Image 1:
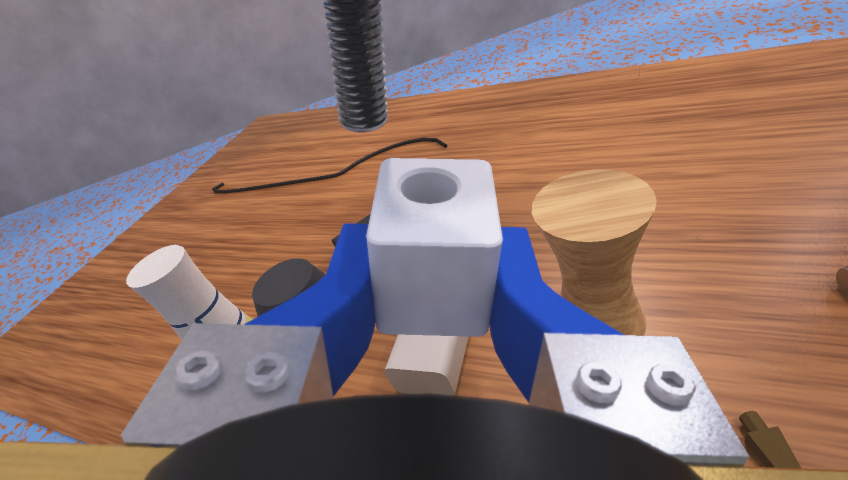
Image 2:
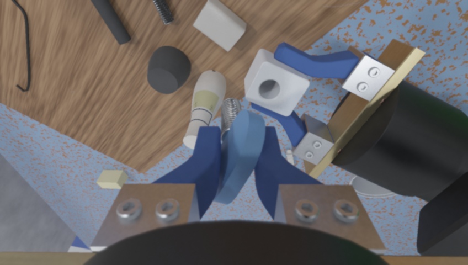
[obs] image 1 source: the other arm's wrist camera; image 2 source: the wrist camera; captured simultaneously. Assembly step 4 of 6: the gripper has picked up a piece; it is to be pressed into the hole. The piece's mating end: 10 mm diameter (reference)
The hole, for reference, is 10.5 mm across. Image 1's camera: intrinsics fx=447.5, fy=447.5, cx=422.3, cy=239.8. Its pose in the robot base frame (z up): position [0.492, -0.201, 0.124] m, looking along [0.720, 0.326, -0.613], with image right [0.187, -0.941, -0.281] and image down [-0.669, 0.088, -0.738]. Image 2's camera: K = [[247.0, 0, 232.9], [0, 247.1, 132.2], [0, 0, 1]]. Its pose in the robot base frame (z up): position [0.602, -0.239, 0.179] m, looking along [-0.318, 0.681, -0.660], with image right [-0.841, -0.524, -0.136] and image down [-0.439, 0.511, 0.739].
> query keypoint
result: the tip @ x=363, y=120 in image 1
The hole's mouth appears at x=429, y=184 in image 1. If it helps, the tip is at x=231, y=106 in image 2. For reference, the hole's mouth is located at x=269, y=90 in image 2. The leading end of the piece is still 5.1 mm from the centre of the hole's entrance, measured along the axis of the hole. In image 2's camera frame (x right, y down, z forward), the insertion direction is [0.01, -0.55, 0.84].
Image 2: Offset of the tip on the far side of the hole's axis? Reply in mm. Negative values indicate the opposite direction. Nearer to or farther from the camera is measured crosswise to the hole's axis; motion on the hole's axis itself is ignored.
4
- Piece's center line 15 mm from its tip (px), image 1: x=356, y=44
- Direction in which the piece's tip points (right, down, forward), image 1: [0.00, 0.72, 0.69]
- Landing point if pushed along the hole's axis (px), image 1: x=365, y=143
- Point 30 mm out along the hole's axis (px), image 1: x=431, y=3
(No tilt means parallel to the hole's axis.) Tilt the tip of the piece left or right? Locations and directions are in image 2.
Right
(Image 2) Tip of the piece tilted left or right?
Left
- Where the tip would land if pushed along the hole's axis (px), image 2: x=231, y=101
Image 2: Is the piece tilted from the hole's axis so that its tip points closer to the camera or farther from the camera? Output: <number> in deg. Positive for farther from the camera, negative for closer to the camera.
-1
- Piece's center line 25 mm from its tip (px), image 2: x=232, y=135
